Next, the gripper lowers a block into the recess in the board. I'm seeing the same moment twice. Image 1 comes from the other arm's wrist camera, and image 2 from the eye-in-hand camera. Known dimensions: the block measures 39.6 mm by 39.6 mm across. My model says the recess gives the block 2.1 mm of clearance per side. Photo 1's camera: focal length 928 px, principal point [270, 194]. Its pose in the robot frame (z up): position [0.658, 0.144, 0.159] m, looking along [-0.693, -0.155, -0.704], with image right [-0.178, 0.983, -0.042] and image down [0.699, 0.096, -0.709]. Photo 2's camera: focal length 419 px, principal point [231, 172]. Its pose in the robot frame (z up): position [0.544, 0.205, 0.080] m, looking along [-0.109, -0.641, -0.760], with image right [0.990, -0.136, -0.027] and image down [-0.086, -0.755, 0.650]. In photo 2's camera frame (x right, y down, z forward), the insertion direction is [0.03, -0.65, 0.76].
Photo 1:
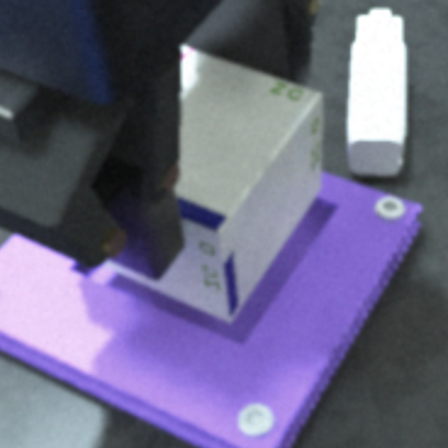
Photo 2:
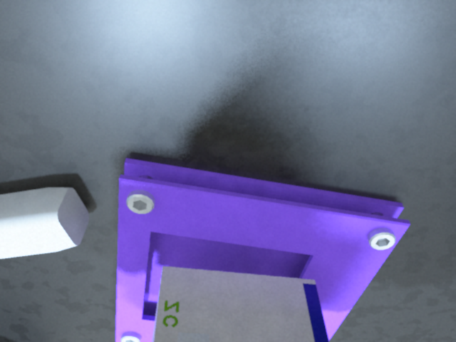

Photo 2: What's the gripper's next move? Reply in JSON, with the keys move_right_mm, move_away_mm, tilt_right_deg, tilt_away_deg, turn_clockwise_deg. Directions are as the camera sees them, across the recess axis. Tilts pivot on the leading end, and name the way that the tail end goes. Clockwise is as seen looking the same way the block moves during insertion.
{"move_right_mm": -2.4, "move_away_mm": -0.5, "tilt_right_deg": -4, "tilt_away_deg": 2, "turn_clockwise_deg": 0}
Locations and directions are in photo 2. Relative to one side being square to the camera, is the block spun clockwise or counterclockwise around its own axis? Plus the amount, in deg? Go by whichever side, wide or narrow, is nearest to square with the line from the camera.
clockwise, 11 degrees
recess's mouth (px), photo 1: [207, 236]
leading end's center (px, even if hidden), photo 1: [197, 220]
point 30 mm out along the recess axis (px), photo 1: [193, 134]
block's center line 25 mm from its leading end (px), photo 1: [185, 138]
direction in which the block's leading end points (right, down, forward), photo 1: [0.04, 0.66, 0.75]
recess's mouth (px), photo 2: [219, 290]
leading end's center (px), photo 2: [226, 314]
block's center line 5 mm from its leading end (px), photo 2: [227, 330]
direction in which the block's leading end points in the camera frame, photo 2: [-0.04, -0.63, 0.78]
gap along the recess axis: 7.5 mm
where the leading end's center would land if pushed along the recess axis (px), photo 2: [227, 291]
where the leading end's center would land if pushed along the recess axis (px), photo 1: [201, 243]
